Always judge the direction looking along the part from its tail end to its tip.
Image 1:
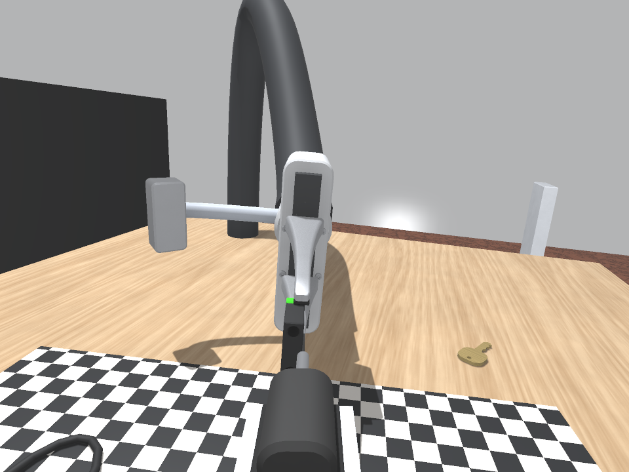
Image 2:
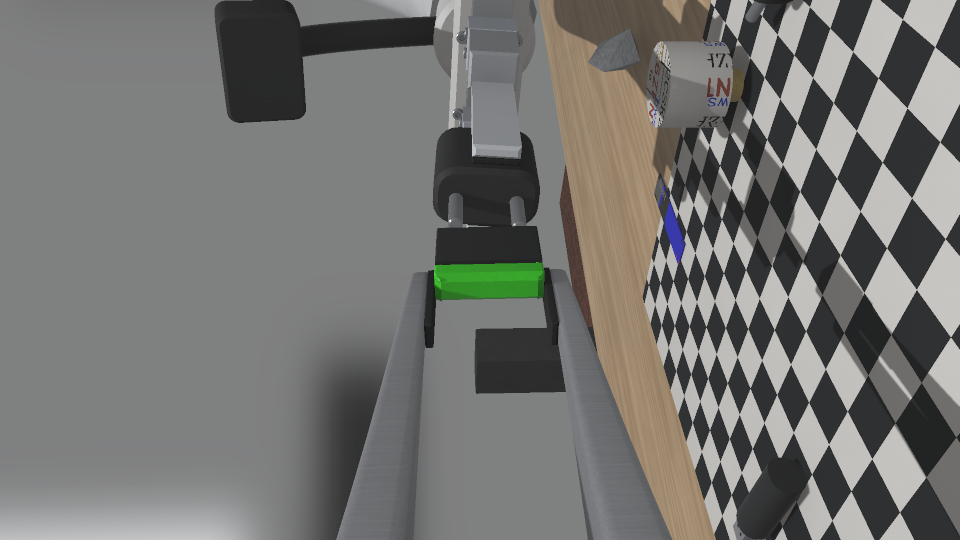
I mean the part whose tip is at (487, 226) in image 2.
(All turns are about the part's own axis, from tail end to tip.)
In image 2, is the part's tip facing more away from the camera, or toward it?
Toward

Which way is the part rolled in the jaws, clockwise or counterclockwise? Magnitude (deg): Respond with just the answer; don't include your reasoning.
0.0°
